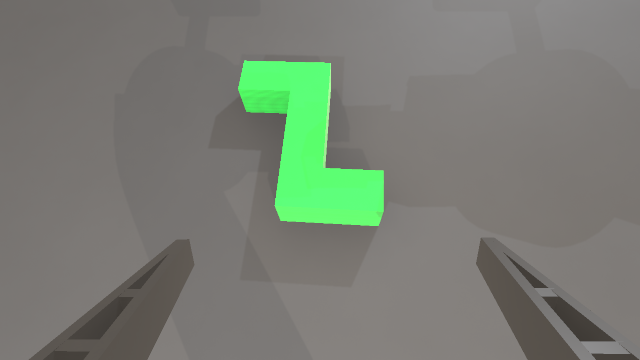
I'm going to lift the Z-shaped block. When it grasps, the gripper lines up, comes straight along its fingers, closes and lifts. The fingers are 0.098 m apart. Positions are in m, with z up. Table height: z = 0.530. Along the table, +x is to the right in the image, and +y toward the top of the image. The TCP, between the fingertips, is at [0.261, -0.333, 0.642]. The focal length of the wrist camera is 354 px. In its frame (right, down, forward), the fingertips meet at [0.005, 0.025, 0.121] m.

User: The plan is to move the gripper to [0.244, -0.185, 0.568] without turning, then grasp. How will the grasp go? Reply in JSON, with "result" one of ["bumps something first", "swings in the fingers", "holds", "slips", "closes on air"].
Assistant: {"result": "closes on air"}

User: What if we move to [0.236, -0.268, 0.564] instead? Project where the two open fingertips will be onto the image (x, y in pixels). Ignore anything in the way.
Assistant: [213, 182] and [369, 180]

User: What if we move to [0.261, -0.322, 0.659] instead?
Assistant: [177, 203] and [491, 200]
